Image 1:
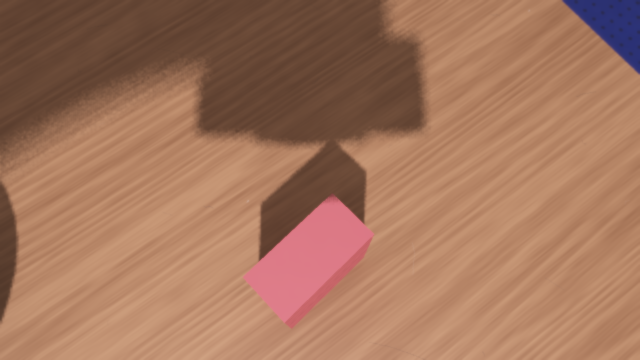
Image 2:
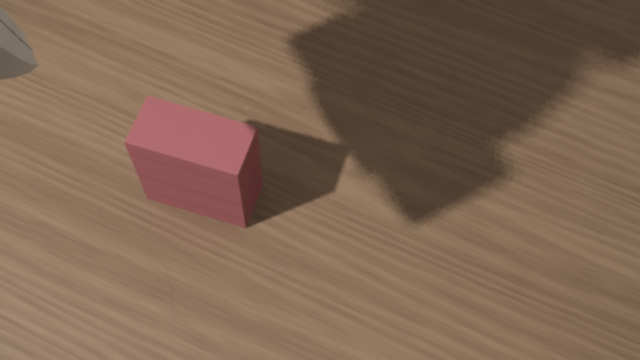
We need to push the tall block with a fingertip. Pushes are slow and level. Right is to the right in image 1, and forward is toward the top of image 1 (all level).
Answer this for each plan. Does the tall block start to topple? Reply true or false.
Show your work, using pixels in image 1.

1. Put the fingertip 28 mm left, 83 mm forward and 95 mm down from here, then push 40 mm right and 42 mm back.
Center of mass: (310, 266)
Path: (243, 191) to (325, 276)
The push is 57 mm up, and the edge of the base is 14 mm past the center of mass.
Tipping takes table friction over about 0.2, and most tables have more.
Answer: true
